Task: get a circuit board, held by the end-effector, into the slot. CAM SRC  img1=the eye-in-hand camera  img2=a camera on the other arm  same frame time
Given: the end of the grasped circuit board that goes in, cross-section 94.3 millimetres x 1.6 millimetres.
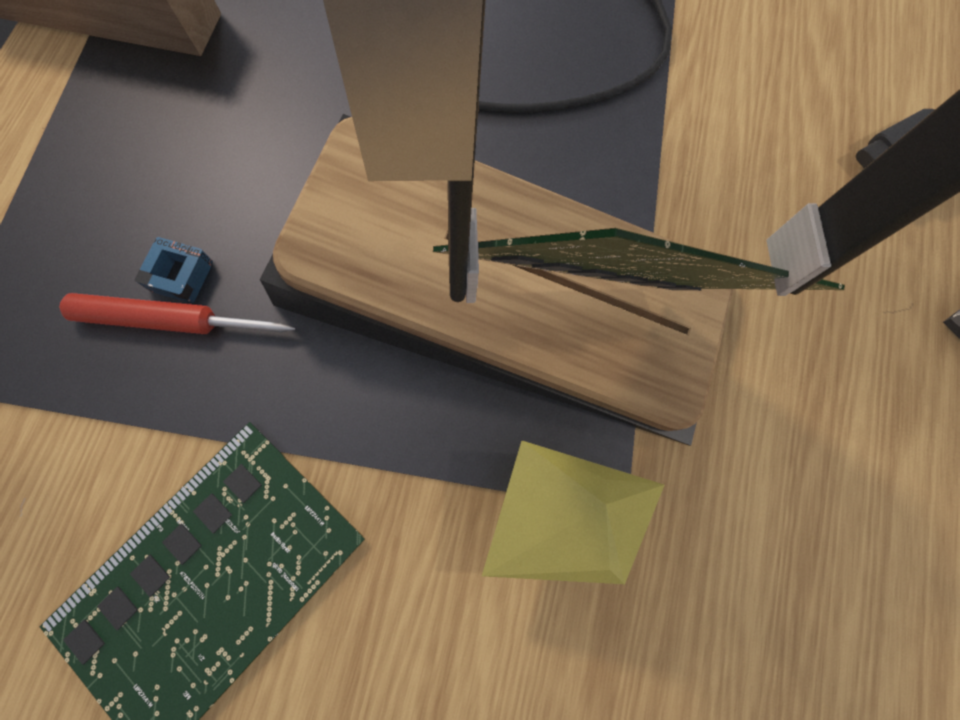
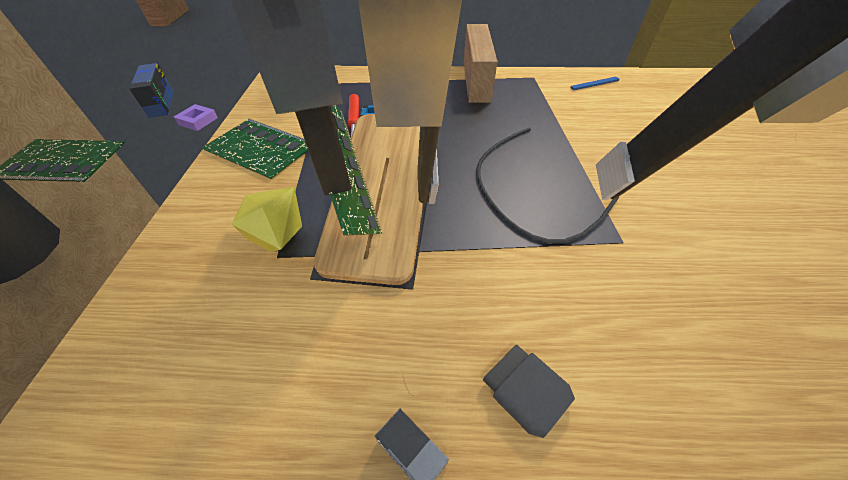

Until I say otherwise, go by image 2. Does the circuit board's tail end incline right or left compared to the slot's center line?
Left
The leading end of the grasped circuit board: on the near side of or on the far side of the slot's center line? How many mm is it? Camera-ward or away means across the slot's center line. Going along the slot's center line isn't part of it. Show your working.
Image 2: leading end at [360, 171], slot at [377, 204]
Image 1: leading end at [561, 270], slot at [569, 283]
Let g be the gap along the axis, d the offset away from image 2's camera, and s the offset to the right in image 2
s ≈ -5.9 mm
In image 2 it looks 25.1 mm out along the axis: 0.6 g + 0.8 d + 0.01 s = 25.1
In image 1 it looks 1.6 mm out along the axis: 0.46 g - 0.6 d + 0.66 s = 1.6
Solving: g = 26.8 mm, d = 11.4 mm
Answer: 11.4 mm to the far side
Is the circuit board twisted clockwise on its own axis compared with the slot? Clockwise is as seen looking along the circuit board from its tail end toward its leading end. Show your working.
Across its leading end, its midline runs from [341, 113] to [380, 230]
Matched to the slot, that would run from [363, 108] to [358, 233]
So it's rolled about 22° counterclockwise
Answer: No
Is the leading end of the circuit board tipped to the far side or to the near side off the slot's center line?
Far side
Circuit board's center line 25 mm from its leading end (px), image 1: [625, 269]
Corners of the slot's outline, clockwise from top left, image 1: [451, 233], [686, 326], [684, 333], [448, 239]
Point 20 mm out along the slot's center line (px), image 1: [587, 261]
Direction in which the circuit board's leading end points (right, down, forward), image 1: [-0.58, -0.11, 0.81]
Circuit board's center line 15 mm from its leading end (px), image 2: [352, 167]
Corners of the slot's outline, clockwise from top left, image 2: [385, 158], [389, 159], [367, 257], [363, 257]
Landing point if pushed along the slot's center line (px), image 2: [367, 194]
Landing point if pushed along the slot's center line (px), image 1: [540, 298]
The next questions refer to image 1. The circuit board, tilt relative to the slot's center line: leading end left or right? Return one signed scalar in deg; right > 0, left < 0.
-28
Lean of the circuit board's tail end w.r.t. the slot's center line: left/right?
Right
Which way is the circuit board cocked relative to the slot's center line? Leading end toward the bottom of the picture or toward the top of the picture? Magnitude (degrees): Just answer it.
17 degrees up
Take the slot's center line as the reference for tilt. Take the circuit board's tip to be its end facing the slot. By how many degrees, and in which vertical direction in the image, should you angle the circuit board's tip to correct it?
17° down
